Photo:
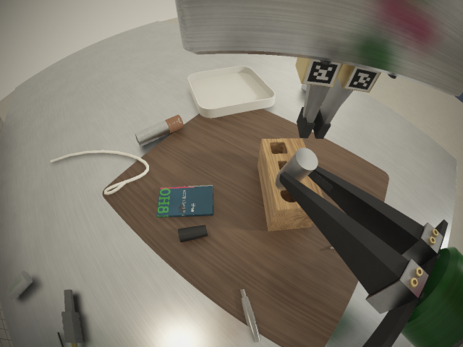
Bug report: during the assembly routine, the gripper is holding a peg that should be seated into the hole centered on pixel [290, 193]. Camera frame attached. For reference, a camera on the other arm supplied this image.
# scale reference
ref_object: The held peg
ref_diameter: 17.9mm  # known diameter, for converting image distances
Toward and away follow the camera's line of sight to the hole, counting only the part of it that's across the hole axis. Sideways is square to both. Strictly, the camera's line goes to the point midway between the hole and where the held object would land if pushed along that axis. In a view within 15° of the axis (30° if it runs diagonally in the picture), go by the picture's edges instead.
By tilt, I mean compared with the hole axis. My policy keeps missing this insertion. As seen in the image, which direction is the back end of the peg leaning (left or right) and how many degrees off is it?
Right, 16 degrees

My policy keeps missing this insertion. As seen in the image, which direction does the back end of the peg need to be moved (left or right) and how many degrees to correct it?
Left, 16 degrees

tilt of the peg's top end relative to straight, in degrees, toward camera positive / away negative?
+6°
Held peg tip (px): (281, 184)
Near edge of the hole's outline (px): (287, 201)
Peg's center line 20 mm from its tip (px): (291, 174)
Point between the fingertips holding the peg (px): (291, 169)
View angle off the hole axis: 36°
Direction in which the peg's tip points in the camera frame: [-0.20, 0.43, 0.88]
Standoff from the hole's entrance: 10.9 mm
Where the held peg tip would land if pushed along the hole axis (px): (279, 191)
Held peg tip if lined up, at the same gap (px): (293, 186)
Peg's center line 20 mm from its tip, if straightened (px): (286, 169)
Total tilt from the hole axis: 17°
